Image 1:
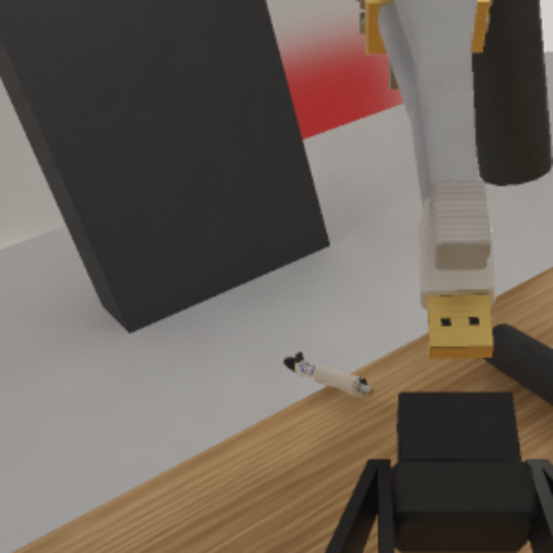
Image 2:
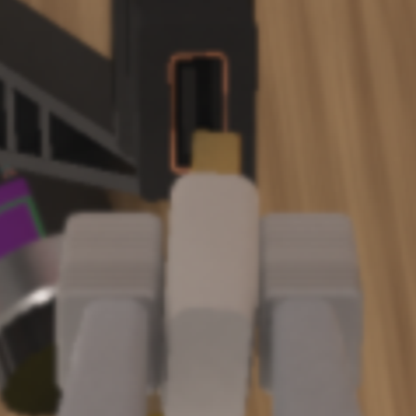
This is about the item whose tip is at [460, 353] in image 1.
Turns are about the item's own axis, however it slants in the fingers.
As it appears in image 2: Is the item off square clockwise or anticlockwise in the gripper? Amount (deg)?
clockwise, 4°
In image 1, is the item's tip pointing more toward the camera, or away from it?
toward
